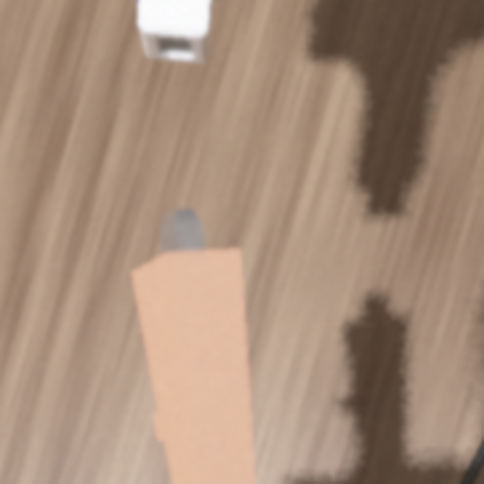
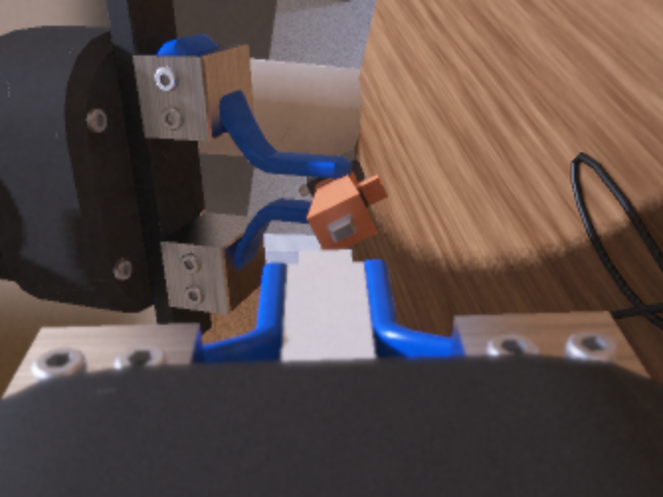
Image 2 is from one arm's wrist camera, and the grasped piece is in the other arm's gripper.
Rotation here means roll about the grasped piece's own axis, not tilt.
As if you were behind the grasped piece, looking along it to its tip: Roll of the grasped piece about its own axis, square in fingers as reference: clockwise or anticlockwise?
Clockwise
